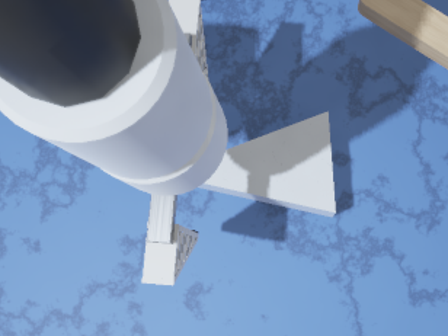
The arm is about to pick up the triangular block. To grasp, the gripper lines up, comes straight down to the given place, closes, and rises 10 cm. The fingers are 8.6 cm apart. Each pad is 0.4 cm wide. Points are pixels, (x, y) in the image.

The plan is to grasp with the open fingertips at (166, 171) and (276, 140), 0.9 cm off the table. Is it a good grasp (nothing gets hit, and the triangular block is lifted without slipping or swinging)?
No.
